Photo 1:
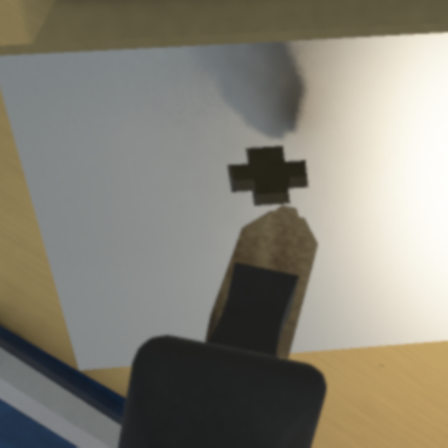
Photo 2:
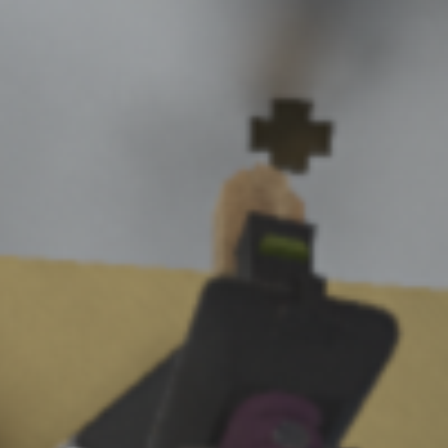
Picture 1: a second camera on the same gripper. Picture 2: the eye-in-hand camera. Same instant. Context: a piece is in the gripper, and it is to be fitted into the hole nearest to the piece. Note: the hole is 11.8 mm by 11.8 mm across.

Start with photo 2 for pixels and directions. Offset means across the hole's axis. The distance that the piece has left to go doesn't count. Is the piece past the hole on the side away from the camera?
Yes

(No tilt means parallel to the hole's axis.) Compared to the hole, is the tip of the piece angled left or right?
Left.

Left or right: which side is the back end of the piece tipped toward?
Right

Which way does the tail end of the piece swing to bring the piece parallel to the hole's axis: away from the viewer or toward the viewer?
Toward

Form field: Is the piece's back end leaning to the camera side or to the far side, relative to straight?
The back end leans 2.8° to the far side.

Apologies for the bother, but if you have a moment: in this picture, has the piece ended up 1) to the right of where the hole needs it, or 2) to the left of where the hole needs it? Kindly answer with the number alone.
2

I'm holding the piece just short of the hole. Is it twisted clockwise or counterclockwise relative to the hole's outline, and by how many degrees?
Clockwise, 15.1 degrees.
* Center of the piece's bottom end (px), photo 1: (286, 219)
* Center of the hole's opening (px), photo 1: (268, 176)
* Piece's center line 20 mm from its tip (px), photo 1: (252, 326)
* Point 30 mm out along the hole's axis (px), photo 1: (243, 337)
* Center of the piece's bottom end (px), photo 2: (257, 178)
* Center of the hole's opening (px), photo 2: (290, 137)
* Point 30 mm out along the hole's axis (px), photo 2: (272, 271)
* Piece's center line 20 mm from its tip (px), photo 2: (261, 280)
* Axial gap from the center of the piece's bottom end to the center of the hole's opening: 10.0 mm
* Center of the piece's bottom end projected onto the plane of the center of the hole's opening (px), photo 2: (264, 138)
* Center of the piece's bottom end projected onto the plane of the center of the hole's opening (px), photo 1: (292, 172)

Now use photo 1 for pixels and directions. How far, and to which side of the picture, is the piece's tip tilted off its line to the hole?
7.2° to the right

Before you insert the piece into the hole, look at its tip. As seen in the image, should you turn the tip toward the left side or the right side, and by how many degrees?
The left side, 7.2 degrees

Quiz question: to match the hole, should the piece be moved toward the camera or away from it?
Away from it

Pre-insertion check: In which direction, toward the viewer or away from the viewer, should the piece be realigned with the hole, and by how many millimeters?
Away from the viewer, 1.2 mm
